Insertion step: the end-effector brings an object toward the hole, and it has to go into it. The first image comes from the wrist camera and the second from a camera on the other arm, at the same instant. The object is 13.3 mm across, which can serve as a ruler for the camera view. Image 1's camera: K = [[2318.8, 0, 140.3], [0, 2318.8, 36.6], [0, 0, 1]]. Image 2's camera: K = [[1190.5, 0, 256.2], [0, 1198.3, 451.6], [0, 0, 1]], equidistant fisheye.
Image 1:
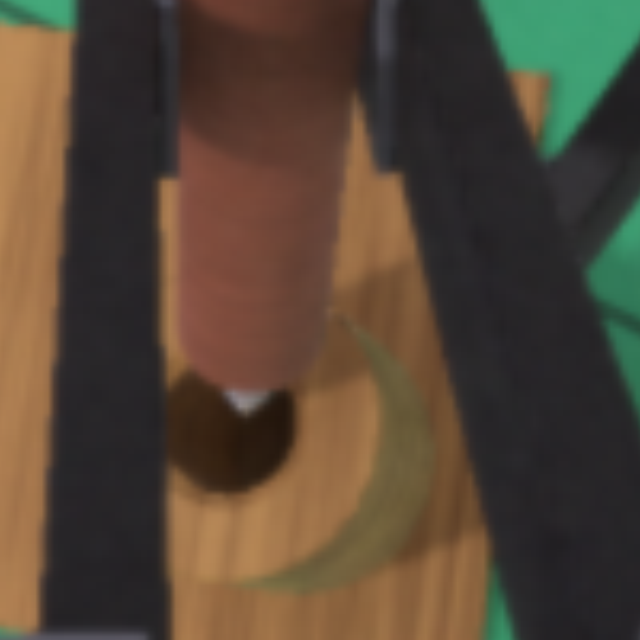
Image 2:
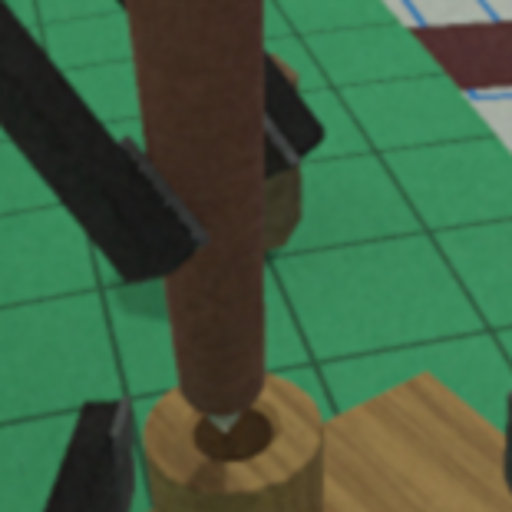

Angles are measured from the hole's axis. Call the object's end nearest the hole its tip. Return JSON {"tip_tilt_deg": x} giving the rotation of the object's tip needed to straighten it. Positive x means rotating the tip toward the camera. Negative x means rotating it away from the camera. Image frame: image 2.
{"tip_tilt_deg": 22}

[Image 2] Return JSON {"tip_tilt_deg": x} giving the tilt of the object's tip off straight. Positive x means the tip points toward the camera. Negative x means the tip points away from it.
{"tip_tilt_deg": -22}

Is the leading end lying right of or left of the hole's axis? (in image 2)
Left

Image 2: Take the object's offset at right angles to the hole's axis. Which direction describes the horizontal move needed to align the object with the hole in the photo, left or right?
Right

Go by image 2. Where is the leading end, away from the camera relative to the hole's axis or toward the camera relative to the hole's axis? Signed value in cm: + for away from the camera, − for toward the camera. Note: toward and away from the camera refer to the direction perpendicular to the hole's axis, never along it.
-0.26

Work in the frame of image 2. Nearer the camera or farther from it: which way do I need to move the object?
Farther from it.

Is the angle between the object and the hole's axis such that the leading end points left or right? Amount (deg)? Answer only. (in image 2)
0 degrees
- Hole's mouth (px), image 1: (225, 421)
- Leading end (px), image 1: (246, 405)
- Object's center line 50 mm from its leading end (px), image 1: (262, 145)
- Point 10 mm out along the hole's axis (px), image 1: (201, 410)
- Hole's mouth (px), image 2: (232, 427)
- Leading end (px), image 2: (225, 427)
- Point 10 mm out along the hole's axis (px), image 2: (229, 381)
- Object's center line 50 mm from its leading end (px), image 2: (212, 259)
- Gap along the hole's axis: 0.24 cm
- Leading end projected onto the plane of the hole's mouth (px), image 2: (225, 438)
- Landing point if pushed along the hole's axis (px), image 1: (252, 407)
